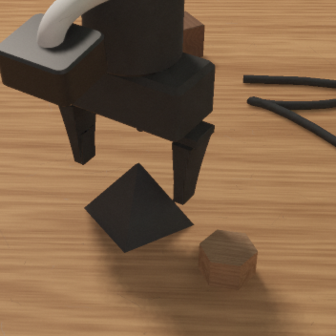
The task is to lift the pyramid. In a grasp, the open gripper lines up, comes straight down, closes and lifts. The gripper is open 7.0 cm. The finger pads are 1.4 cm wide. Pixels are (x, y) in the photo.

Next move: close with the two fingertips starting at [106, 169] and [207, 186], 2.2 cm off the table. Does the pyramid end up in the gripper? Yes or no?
No
